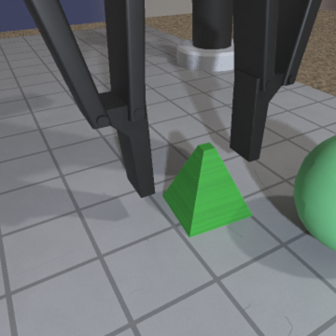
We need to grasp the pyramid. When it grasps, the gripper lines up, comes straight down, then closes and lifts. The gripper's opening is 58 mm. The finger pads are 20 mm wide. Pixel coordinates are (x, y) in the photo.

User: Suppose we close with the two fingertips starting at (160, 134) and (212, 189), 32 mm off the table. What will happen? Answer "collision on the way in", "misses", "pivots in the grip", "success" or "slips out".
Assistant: success
